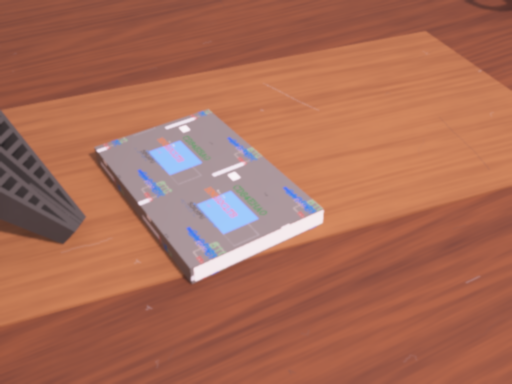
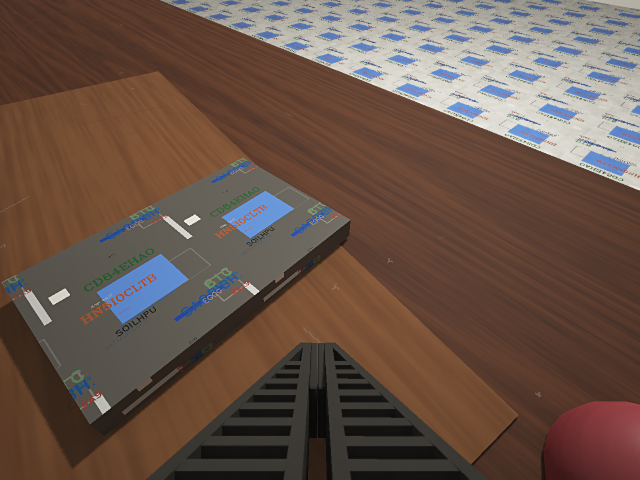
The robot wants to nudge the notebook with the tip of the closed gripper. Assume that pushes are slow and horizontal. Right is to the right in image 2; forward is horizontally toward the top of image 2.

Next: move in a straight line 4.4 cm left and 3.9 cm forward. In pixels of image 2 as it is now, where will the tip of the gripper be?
[226, 283]

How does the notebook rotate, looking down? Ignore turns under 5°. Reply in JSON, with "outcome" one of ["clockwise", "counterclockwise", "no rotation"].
{"outcome": "no rotation"}

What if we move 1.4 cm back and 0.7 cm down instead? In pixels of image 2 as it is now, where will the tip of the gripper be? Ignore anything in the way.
[317, 404]

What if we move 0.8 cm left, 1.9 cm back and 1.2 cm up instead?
[294, 398]

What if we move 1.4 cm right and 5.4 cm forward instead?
[346, 261]

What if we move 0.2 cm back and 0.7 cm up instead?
[317, 359]
